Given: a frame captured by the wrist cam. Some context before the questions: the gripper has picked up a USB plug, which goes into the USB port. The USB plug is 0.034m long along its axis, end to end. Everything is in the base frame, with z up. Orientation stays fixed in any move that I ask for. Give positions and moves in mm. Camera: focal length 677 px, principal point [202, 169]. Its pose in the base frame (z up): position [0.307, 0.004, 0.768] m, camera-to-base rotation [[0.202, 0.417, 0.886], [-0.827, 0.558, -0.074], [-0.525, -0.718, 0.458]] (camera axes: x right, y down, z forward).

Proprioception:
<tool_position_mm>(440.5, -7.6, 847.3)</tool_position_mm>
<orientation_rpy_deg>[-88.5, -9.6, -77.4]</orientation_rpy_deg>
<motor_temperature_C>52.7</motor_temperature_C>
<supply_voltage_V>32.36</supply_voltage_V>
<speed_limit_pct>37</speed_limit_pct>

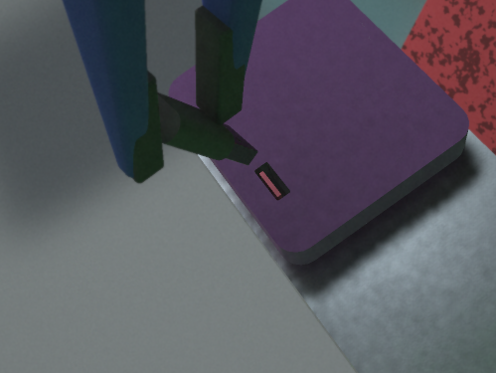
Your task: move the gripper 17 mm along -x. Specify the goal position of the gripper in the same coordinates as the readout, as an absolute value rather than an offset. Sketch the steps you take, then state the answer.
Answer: Now at (440.5, -7.6, 847.3)
Move by (-17.0, 0.0, 0.0)
x: 440.5 - 17.0 = 423.5
y: -7.6 + 0.0 = -7.6
z: 847.3 + 0.0 = 847.3
Final answer: (423.5, -7.6, 847.3)
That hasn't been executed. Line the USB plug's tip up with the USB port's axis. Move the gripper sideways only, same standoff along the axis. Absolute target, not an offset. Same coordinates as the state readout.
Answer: (440.3, -12.5, 847.8)
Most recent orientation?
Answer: [-88.5, -9.6, -77.4]
